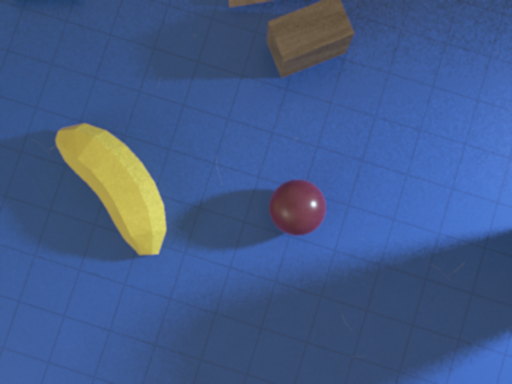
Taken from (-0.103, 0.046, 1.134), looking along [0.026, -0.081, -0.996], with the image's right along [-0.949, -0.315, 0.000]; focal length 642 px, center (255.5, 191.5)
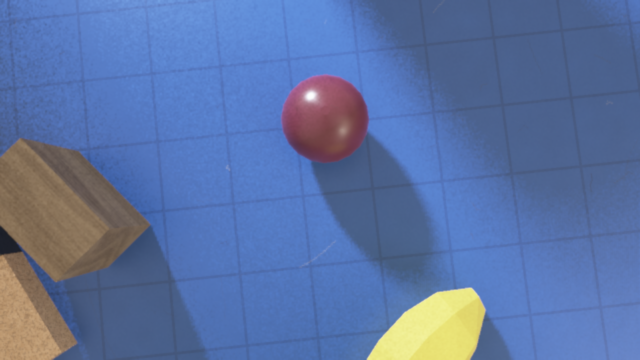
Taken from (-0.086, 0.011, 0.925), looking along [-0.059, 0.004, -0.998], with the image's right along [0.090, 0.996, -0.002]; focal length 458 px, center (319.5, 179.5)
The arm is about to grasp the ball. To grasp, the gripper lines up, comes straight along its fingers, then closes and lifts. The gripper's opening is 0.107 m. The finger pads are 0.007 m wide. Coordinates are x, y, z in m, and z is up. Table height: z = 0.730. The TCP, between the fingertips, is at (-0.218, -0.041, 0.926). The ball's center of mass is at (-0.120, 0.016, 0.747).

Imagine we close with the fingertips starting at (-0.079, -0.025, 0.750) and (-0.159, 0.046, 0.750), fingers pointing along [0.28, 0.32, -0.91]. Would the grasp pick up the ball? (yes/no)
yes

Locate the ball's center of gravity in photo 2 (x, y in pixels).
(325, 119)
